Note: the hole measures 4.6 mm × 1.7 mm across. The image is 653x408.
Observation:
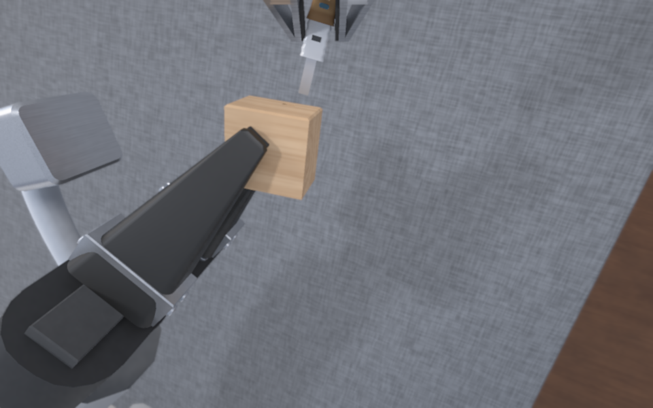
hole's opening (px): (288, 104)
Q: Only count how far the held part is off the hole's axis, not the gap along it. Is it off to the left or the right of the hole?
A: right
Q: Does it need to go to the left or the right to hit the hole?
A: left
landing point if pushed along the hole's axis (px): (303, 95)
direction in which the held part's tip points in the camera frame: [-0.26, 0.85, 0.46]
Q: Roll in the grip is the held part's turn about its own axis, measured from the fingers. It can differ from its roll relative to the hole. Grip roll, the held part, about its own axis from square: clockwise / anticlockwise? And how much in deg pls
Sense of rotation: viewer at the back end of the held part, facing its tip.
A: Hard to tell from this view: probably between 23° clockwise and 23° anticlockwise. I'd look again from closer, or from another side.
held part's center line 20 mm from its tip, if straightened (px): (308, 39)
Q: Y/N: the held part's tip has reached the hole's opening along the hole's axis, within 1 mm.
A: yes
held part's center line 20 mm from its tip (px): (315, 41)
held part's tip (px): (303, 94)
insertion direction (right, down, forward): [-0.12, 0.88, 0.46]
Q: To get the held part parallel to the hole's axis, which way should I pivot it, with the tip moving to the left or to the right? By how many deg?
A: right, 8°
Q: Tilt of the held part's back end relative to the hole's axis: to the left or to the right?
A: right
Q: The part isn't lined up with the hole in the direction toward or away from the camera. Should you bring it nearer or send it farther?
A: Nearer
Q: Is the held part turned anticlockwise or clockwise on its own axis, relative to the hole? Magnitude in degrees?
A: Unclear from this view: somewhere between 7° anticlockwise and 53° anticlockwise. A closer look or another angle would help.
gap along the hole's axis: 0.7 mm
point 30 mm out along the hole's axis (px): (295, 8)
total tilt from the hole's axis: 9°
